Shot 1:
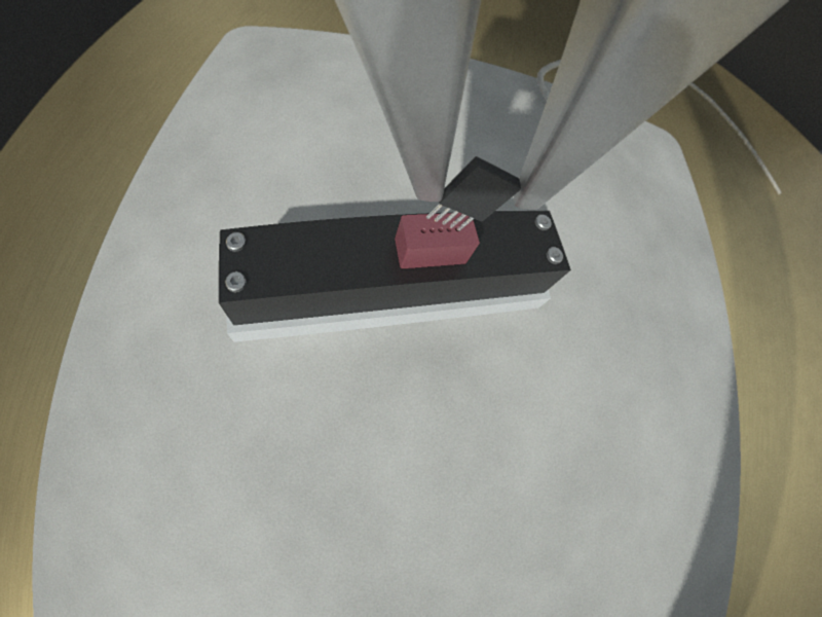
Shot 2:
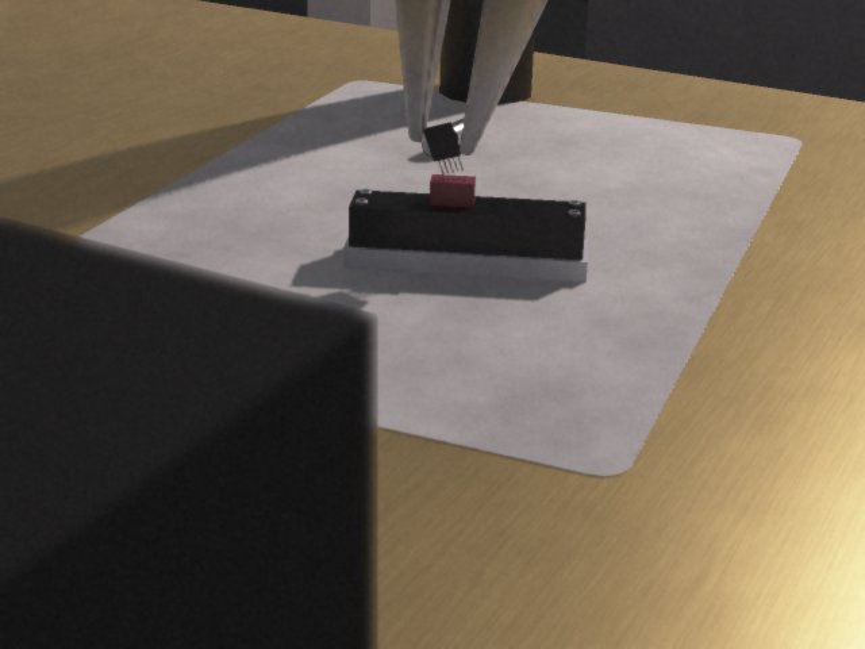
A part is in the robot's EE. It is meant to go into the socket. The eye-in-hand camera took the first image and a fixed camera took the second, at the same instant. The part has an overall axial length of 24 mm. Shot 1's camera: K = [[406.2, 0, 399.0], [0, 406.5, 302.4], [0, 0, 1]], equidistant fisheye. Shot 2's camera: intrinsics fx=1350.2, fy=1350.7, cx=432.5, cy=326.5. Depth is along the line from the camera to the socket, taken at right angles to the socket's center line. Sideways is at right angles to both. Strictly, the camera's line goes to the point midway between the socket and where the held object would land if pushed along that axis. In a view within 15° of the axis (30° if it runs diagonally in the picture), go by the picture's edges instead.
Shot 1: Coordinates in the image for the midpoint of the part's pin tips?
[443, 223]
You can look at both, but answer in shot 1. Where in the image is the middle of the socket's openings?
[440, 229]
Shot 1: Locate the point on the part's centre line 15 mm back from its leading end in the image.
[477, 192]
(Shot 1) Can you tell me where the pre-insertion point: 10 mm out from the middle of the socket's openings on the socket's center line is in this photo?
[450, 210]
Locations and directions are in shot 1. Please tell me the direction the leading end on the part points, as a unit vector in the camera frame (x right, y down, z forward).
[-0.48, 0.38, 0.79]
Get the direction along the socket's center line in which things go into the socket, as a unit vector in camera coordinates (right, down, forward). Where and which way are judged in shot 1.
[-0.16, 0.36, 0.92]
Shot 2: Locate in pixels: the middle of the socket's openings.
[452, 179]
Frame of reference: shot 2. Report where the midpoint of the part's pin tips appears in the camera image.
[453, 172]
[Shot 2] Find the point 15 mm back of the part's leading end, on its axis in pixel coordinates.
[443, 143]
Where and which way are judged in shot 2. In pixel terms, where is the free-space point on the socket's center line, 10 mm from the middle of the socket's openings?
[453, 159]
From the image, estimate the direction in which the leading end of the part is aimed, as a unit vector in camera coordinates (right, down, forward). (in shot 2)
[0.32, 0.87, 0.38]
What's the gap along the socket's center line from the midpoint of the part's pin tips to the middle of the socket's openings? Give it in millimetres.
3.4 mm
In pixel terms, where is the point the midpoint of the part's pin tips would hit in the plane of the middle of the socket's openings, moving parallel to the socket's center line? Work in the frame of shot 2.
[453, 179]
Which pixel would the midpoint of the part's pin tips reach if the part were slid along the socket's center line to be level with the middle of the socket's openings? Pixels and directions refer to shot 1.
[440, 229]
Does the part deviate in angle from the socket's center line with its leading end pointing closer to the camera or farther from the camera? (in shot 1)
Closer
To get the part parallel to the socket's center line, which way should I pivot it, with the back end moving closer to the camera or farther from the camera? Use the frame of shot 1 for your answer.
Closer
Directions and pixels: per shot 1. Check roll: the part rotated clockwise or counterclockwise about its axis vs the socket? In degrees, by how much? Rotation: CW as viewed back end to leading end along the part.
12 deg clockwise
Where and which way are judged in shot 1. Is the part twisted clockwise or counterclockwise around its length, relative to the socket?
Clockwise
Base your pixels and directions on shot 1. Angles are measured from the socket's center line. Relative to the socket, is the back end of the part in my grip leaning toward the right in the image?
Yes
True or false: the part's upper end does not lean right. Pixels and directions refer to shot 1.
false
